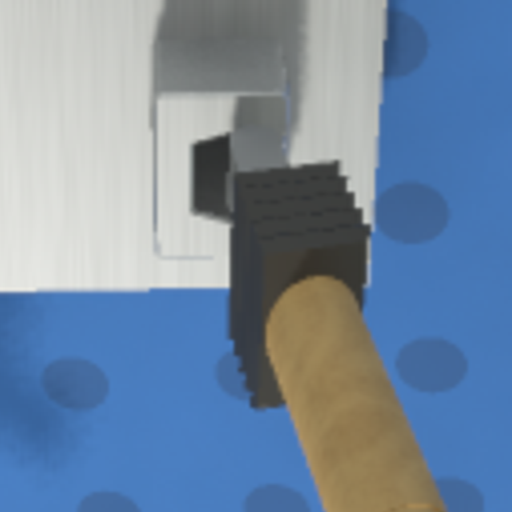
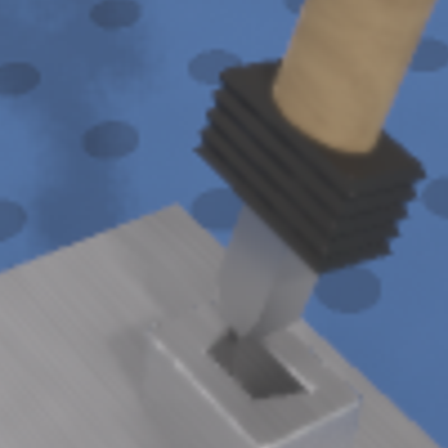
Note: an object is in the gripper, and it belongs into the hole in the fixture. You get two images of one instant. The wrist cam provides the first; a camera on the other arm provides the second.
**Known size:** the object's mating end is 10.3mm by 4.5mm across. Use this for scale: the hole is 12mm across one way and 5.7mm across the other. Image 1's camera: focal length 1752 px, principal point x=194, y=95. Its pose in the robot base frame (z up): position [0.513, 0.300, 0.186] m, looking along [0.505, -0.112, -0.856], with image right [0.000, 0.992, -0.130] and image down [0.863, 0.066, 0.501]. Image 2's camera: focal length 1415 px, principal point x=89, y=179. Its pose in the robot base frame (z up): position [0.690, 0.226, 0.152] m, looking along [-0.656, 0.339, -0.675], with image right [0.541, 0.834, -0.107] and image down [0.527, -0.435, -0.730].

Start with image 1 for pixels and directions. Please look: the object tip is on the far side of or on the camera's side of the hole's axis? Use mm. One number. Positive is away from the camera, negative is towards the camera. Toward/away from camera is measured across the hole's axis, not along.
-4.4
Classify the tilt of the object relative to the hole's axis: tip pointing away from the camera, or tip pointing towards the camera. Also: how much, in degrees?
Towards, 6°
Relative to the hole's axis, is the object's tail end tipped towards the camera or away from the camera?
Away
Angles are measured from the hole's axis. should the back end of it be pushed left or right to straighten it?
left
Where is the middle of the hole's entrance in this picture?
x=220, y=178
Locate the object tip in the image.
x=239, y=143
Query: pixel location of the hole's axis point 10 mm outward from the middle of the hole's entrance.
x=225, y=233
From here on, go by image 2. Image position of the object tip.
x=240, y=326
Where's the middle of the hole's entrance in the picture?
x=252, y=362
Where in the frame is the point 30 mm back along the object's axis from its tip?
x=330, y=98
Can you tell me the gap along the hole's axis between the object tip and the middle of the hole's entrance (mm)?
0.5 mm
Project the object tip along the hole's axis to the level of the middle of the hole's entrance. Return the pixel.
x=239, y=330
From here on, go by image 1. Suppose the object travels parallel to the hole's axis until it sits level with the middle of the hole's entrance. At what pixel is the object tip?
x=239, y=140
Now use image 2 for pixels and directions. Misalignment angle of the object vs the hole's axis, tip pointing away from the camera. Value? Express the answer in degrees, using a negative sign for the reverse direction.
-4
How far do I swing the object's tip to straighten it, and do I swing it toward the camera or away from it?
4°, away from the camera
